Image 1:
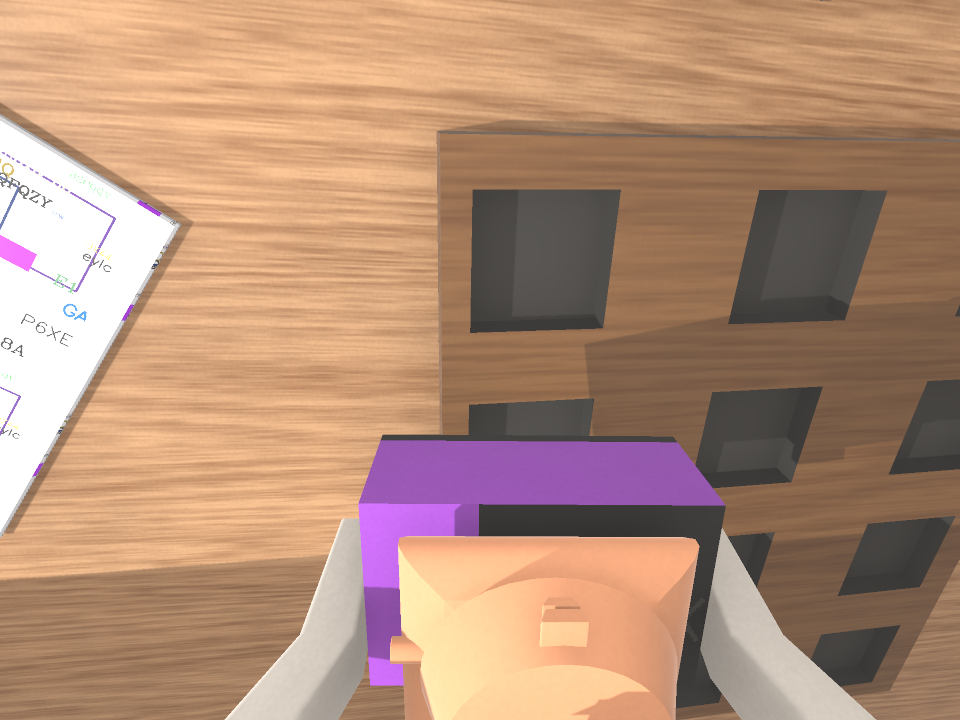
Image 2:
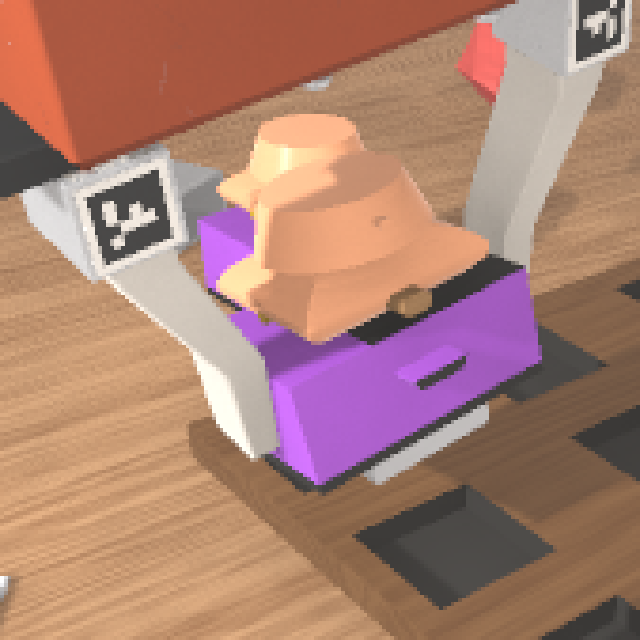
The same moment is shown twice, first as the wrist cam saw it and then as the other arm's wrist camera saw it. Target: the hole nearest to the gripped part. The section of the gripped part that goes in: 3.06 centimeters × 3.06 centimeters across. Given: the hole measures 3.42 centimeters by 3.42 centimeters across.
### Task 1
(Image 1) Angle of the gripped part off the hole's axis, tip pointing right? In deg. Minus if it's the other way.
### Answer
5

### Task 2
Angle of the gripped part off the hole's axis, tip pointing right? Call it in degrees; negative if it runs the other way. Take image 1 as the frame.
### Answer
5

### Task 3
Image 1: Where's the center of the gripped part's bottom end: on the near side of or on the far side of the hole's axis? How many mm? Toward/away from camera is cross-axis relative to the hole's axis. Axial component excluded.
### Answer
near side, 12.3 mm

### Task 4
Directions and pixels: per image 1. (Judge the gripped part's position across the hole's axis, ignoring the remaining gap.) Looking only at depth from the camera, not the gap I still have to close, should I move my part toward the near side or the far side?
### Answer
Toward the far side.

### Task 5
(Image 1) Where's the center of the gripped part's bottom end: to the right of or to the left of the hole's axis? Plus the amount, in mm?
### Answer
left, 5.1 mm

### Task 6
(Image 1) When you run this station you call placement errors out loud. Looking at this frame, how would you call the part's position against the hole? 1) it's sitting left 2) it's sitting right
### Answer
1

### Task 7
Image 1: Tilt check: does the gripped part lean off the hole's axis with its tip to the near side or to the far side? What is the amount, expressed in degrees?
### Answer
far side, 9 degrees

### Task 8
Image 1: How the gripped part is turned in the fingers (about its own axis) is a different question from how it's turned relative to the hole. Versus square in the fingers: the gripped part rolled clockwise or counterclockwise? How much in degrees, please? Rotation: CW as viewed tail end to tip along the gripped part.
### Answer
0 degrees
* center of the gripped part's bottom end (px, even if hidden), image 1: (521,496)
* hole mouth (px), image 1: (528,454)
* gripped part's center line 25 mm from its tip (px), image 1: (533,572)
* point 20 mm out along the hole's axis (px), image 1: (546,501)
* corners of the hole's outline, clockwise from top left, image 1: (468,404), (594,398), (581,498), (467,507)
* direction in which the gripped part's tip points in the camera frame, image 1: [-0.01, -0.32, 0.95]
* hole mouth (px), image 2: (454,542)
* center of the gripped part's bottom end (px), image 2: (394,430)
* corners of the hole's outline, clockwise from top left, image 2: (351,534), (466,482), (557,549), (440,610)
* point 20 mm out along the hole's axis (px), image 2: (453,471)
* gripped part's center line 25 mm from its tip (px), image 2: (368,329)
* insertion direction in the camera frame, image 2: [-0.03, 0.77, 0.63]
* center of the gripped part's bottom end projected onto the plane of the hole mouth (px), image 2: (398,536)
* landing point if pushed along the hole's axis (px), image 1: (499,426)
